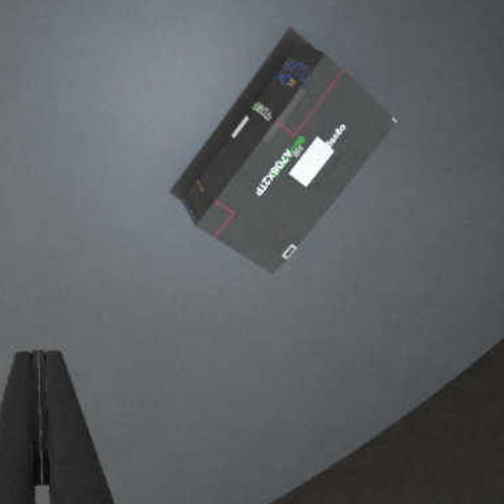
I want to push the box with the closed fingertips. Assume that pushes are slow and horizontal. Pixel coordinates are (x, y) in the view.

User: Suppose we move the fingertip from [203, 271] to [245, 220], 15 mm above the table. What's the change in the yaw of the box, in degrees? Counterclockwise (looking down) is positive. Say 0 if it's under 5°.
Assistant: 0
